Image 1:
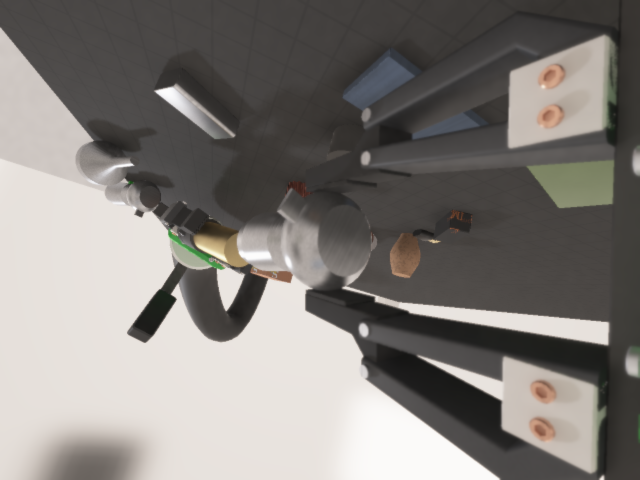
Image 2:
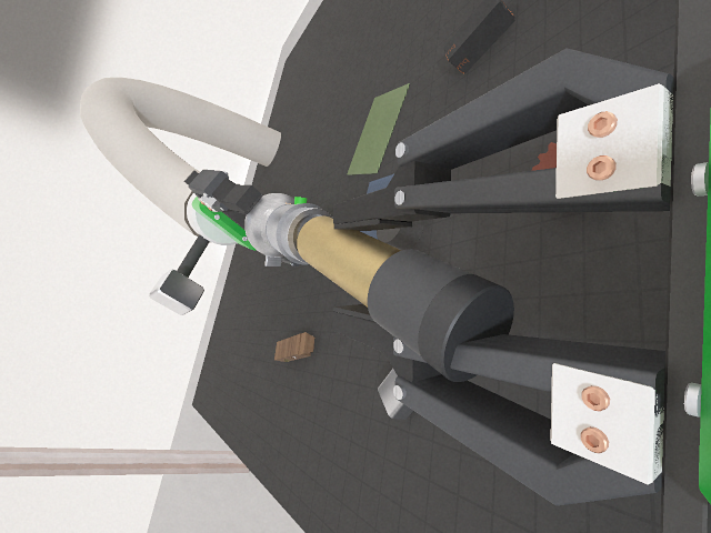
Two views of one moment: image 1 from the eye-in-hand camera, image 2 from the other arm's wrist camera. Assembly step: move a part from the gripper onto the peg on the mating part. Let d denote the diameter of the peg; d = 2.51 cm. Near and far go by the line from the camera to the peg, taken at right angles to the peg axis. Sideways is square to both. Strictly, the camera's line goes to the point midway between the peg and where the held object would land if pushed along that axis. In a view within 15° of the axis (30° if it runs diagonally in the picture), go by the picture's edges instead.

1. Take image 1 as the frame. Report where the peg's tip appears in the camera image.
[240, 249]
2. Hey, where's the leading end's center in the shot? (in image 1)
[259, 241]
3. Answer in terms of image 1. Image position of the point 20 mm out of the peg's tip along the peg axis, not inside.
[254, 255]
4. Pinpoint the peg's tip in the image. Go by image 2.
[320, 240]
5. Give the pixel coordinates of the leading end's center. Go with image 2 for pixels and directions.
[314, 236]
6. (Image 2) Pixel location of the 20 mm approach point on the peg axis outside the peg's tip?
[302, 230]
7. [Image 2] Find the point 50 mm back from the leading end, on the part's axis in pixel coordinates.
[287, 228]
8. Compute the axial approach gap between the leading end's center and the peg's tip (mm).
22 mm
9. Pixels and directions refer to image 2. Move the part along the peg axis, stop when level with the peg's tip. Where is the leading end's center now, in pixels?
[334, 248]
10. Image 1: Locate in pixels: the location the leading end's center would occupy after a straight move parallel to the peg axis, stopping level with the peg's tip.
[244, 236]
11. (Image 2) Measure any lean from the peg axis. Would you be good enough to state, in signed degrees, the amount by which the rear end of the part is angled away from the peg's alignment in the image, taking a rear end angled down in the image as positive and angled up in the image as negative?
+5°
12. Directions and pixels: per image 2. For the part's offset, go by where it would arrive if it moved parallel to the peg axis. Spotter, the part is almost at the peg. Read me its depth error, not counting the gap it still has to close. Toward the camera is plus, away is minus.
-10 mm
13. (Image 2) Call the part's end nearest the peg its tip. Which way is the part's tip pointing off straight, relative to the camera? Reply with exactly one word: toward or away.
toward
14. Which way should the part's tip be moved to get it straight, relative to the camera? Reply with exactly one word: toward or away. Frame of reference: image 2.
away
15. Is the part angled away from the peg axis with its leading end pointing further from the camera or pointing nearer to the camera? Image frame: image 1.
Further
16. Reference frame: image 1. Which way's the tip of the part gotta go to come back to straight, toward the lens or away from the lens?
Toward
